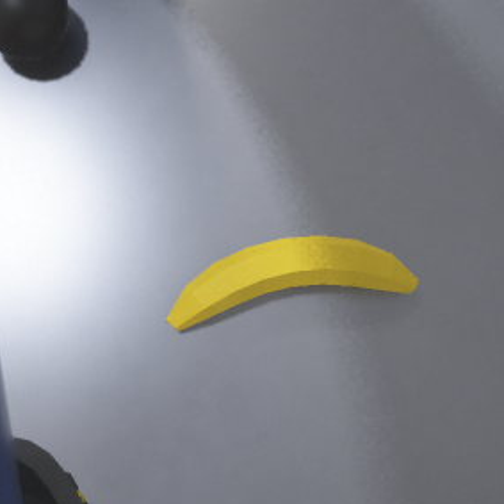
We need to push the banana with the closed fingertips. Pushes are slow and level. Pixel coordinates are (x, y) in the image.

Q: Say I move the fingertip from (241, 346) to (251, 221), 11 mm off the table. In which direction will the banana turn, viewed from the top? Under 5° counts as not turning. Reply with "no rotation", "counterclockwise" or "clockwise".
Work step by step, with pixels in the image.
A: In the image, it goes mostly up.
The center of mass is at (289, 272).
The push's line passes left of the center of mass.
Pushing up, left of the center of mass, turns it clockwise.
Answer: clockwise
